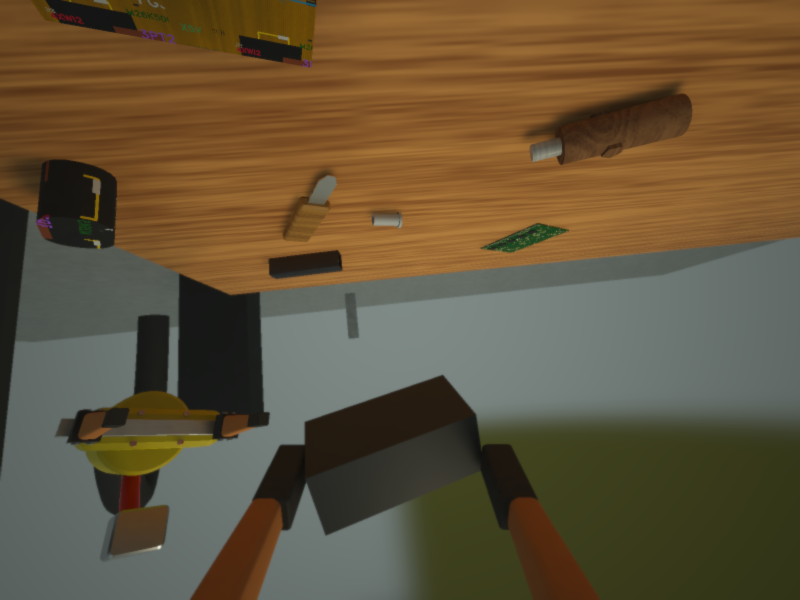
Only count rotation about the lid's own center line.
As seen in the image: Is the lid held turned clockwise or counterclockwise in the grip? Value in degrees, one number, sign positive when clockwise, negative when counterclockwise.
-12

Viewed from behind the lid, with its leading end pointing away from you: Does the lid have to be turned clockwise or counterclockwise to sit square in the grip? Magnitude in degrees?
clockwise, 12°
